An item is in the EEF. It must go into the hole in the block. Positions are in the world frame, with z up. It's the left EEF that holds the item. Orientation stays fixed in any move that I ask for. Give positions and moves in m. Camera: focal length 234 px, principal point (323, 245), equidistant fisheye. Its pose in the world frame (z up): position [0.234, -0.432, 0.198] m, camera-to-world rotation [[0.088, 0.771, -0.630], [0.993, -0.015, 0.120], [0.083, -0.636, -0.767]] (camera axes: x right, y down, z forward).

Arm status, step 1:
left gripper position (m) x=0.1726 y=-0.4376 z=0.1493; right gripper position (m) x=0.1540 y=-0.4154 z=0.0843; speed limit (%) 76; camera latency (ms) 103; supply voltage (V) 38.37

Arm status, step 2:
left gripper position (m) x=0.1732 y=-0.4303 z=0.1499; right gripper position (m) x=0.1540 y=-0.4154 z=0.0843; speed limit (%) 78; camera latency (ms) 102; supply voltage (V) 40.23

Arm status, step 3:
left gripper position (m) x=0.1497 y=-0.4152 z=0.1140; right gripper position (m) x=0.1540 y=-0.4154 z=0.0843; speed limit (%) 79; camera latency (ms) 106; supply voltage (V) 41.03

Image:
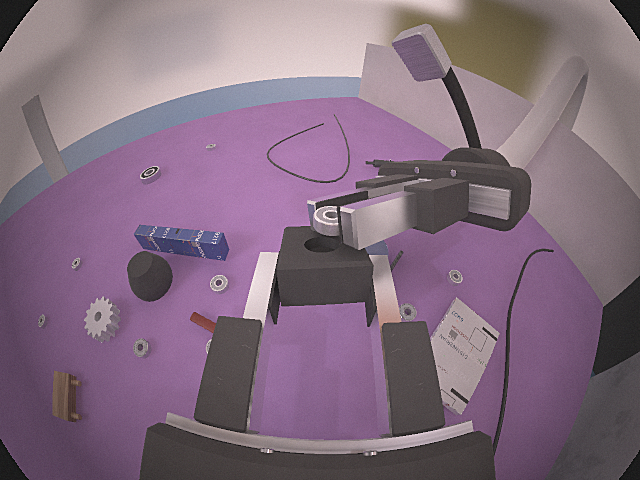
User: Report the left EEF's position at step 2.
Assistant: x=0.1732 y=-0.4303 z=0.1499
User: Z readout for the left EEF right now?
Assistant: 0.1140
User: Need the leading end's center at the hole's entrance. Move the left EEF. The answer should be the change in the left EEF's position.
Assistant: x=0.0045 y=-0.0045 z=-0.0099
